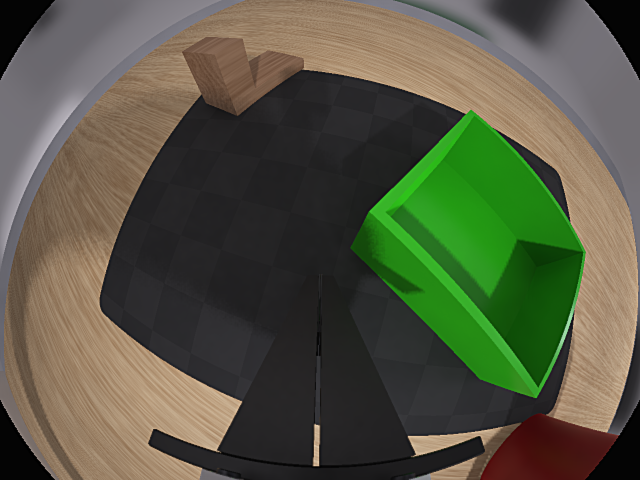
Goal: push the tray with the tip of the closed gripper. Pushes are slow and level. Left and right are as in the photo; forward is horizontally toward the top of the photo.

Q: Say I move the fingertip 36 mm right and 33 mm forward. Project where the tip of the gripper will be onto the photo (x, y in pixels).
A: (387, 223)

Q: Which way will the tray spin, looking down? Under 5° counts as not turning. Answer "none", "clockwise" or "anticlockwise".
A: clockwise
